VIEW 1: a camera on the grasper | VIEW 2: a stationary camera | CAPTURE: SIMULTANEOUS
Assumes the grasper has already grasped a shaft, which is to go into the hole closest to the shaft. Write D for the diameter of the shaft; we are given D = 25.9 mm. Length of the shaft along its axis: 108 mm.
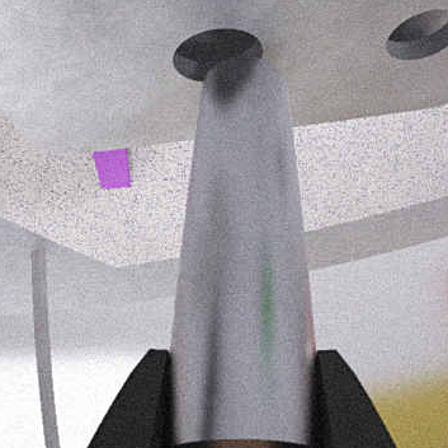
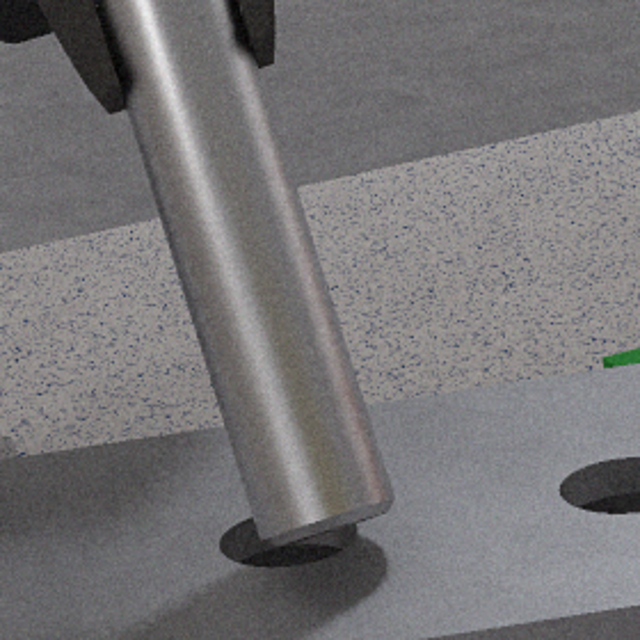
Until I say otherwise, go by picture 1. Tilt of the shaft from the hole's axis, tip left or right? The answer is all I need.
Right
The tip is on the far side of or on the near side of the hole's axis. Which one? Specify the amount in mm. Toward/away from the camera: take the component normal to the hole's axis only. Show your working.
Picture 1: tip at [244, 90], hole at [218, 57]
Picture 2: tip at [331, 530], hole at [288, 537]
Let g be the gap along the axis, d the offset away from picture 1's camera, and s the offset to the right in picture 1
s ≈ 6.1 mm
In picture 1 it looks 11.1 mm out along the axis: 0.82 g + 0.57 d - 0.01 s = 11.1
In picture 2 it looks 0.3 mm out along the axis: 0.91 g - 0.4 d + 0.06 s = 0.3
Solving: g = 5.2 mm, d = 12.1 mm
Answer: Far side, 12.1 mm
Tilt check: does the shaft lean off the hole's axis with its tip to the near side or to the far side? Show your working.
If it were straight, the shaft would be seen about 59° from end-on
It's seen about 33° from end-on
Its tail end leans 59 - 33 = 26° to the near side, so its tip points to the far side
Answer: Far side
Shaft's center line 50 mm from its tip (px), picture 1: [243, 212]
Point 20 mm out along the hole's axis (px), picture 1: [227, 118]
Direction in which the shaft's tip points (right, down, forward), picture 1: [0.00, -0.57, 0.82]
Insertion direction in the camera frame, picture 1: [-0.16, -0.86, 0.49]
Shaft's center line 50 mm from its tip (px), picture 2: [249, 270]
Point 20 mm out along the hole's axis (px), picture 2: [276, 438]
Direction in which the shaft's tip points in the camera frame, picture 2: [0.30, 0.94, -0.15]
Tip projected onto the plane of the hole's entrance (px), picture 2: [334, 556]
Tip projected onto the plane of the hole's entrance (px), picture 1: [242, 76]
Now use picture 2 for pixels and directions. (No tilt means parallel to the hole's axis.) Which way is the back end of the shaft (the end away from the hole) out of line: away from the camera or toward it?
Away from the camera
